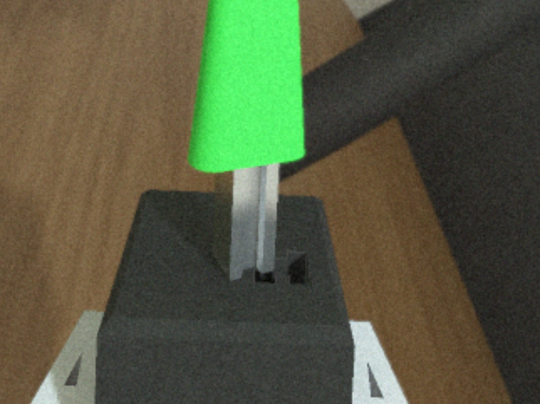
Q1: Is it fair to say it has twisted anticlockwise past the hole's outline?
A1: Yes

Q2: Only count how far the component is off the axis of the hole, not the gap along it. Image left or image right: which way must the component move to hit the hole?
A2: Image right

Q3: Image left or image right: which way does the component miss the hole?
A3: Image left
